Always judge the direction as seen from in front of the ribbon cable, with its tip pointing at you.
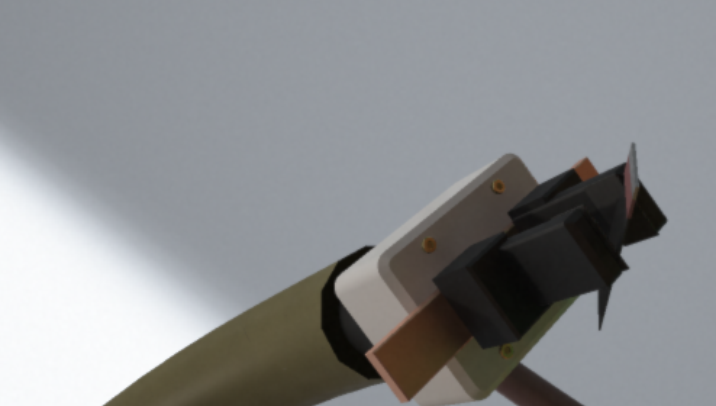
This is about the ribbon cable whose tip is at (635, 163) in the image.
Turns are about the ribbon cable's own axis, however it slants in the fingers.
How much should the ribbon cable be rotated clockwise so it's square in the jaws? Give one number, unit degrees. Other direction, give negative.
33

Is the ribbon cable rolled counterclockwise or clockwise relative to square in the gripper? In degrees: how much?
33° counterclockwise
